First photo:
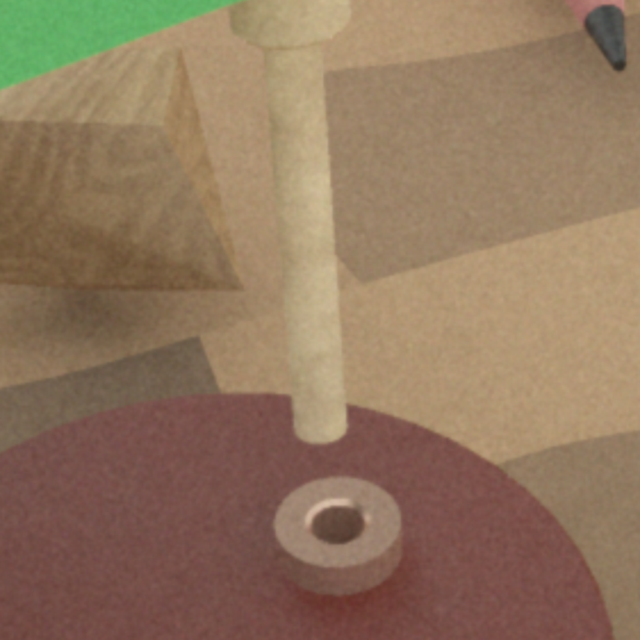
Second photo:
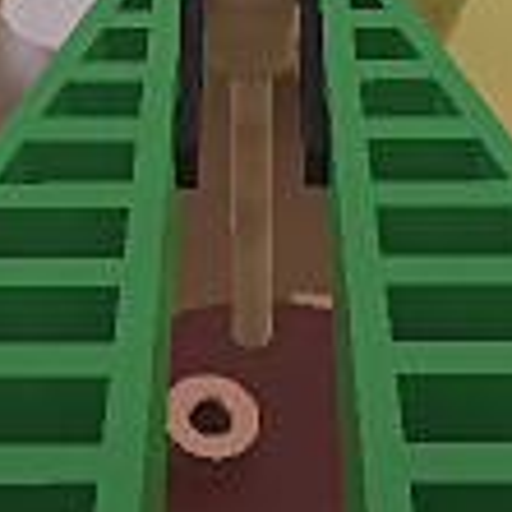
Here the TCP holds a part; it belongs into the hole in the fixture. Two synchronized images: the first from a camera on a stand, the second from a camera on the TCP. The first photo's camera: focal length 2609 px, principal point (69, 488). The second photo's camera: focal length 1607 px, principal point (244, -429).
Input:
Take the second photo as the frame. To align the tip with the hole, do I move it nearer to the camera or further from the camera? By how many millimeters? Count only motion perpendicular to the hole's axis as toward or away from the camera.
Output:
0.7 mm further
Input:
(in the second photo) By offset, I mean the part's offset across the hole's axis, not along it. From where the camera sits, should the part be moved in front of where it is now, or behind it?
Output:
behind
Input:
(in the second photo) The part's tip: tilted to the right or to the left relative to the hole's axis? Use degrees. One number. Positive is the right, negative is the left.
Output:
9
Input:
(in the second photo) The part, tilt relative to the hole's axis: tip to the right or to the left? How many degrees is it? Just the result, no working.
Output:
9° right
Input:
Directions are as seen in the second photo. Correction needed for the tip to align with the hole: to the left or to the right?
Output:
left
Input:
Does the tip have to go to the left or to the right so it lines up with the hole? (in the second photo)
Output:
left
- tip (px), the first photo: (320, 428)
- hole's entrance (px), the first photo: (337, 521)
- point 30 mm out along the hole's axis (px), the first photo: (322, 281)
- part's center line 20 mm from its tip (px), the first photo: (306, 238)
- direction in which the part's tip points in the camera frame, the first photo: [0.12, 0.80, 0.58]
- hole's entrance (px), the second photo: (211, 415)
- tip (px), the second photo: (252, 332)
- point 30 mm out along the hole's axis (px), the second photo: (245, 226)
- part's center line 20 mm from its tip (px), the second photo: (251, 200)
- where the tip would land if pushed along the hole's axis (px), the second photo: (234, 426)
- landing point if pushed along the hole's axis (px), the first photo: (328, 545)
